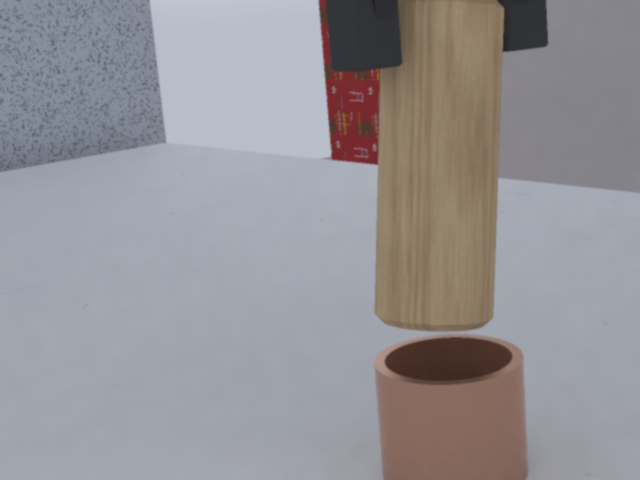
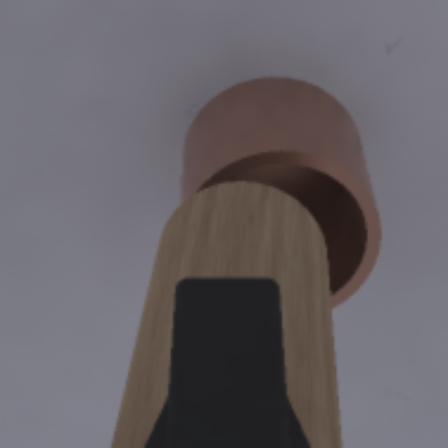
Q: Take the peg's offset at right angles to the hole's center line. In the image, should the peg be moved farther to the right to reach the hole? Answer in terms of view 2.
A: Yes
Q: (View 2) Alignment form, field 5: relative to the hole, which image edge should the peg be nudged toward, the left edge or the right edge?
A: Right edge
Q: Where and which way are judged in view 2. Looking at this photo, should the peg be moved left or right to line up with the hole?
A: It should be moved right.
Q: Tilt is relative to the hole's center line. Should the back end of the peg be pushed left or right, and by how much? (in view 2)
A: Right, 2.8°
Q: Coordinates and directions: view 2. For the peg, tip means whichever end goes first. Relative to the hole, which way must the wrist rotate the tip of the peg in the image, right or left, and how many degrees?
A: Left, 2.8 degrees
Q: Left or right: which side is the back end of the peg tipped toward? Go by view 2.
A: Left
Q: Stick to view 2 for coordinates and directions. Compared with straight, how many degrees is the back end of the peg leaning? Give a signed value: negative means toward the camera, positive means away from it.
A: -9.0°
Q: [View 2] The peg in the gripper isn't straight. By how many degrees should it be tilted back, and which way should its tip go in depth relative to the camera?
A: 9.0°, tip toward the camera
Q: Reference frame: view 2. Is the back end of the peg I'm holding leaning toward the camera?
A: Yes.
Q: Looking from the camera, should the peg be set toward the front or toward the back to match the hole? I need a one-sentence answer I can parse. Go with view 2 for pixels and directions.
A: It should be set toward the back.
